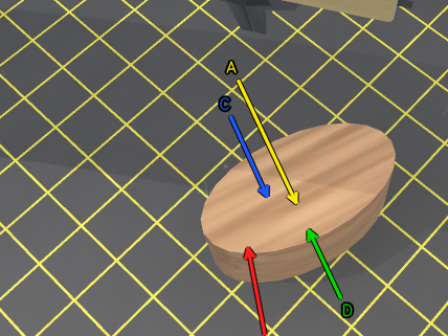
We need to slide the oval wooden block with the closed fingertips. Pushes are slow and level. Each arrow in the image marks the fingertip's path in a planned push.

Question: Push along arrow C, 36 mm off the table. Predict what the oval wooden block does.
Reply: It slides, and turns counterclockwise by about 35° (seen from above).
